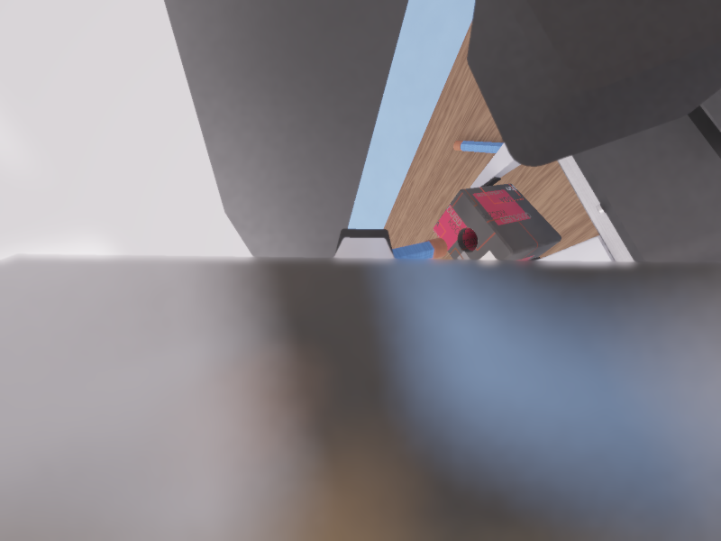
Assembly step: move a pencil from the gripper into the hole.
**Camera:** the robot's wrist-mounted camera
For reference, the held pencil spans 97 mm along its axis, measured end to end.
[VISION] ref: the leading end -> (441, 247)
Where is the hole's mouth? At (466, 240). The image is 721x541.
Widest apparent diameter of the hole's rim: 25 px
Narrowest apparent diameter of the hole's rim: 20 px
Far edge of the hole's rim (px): (457, 242)
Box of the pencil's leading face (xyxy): [436, 239, 447, 254]
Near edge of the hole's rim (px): (476, 237)
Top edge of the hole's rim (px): (464, 227)
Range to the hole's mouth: 16.5 cm
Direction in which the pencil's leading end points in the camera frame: [0.89, -0.21, 0.41]
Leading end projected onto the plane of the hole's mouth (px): (469, 240)
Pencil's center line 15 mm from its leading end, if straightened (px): (419, 252)
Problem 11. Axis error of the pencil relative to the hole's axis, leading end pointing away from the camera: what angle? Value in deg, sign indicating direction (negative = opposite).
0
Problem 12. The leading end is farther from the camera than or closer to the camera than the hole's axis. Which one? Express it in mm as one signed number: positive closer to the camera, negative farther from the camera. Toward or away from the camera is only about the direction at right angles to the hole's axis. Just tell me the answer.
1.9
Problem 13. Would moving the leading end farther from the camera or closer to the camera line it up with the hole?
Farther
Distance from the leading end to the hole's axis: 2.0 mm
